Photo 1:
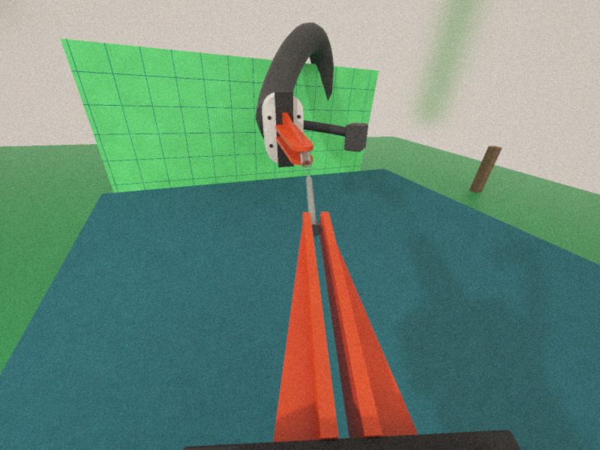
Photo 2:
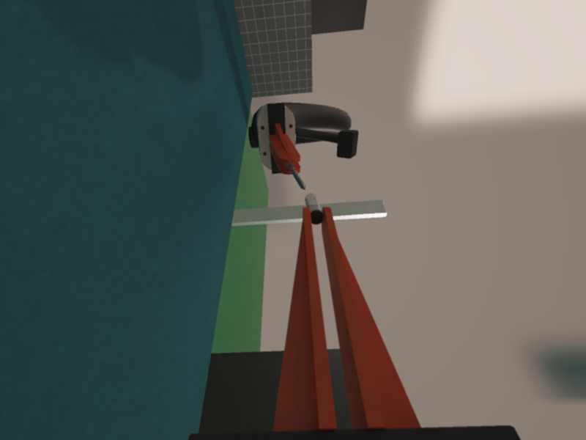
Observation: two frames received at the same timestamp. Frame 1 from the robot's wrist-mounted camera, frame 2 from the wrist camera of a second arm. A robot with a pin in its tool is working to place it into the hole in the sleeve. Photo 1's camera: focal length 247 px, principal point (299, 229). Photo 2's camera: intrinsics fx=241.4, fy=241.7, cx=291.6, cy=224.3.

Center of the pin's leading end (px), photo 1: (308, 174)
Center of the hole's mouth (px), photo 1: (306, 164)
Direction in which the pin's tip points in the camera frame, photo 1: [-0.02, -0.68, 0.73]
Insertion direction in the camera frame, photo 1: [-0.04, -0.58, 0.82]
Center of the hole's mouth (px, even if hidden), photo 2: (310, 198)
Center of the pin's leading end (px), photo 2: (304, 189)
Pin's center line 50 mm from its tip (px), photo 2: (292, 169)
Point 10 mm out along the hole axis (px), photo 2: (309, 193)
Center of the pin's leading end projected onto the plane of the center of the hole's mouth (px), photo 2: (307, 198)
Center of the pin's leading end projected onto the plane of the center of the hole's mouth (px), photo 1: (307, 167)

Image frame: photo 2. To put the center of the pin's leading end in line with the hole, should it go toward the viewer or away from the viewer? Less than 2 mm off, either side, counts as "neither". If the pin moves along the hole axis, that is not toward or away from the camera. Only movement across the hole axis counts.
neither

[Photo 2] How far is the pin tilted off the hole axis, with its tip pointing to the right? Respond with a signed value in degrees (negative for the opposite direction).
8

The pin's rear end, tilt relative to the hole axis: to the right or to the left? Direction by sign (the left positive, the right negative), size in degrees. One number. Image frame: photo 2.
8

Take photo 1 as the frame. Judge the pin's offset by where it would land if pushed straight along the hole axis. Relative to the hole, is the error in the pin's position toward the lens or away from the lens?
Away from the lens
